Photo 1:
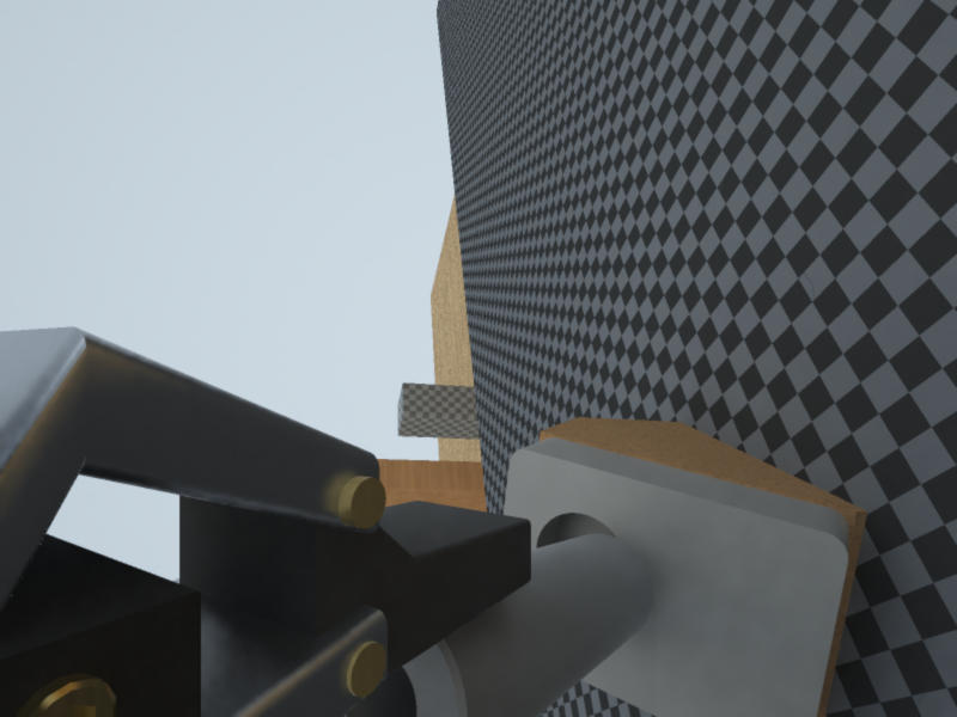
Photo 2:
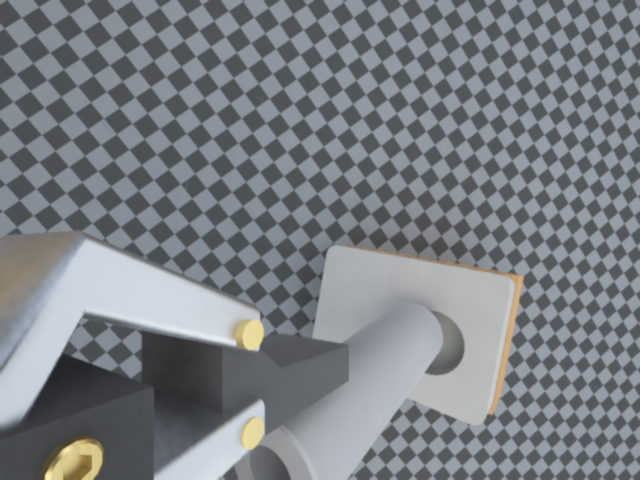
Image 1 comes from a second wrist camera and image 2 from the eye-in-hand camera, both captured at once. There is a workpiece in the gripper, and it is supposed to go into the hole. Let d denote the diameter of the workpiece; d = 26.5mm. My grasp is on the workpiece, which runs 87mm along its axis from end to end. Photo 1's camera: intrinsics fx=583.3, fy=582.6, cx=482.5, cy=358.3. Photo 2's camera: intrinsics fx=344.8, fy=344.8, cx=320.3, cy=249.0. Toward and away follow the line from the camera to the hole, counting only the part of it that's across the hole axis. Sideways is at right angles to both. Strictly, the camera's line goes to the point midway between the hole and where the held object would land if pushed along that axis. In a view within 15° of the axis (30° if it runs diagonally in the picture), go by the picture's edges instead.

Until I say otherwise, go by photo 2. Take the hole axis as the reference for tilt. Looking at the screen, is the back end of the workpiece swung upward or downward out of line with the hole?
downward
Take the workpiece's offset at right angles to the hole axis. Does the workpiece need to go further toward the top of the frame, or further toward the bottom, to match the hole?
Further toward the bottom
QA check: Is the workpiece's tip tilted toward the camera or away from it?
The tip is tilted 8° toward the camera.
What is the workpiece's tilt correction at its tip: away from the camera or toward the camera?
The tip needs 8° away from the camera.
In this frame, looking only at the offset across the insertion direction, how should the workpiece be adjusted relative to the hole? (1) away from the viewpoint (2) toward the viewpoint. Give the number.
2
